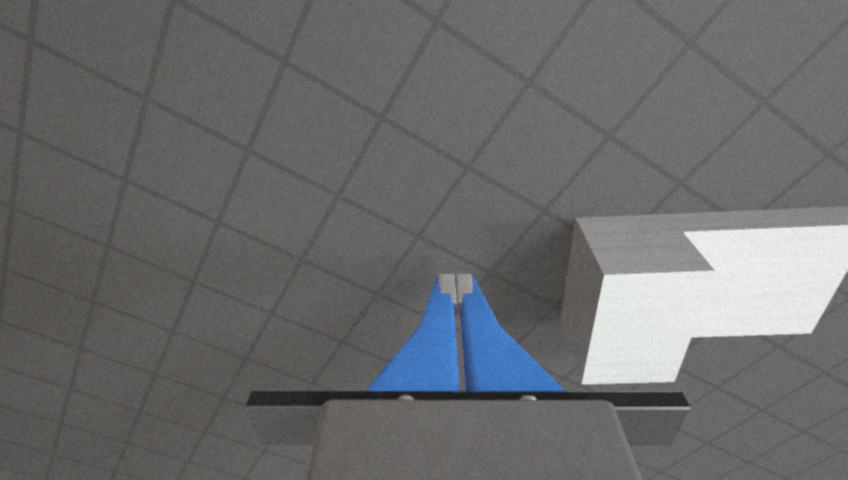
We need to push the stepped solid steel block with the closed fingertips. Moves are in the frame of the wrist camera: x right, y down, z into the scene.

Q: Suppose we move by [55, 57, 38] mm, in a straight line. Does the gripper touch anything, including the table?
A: No.
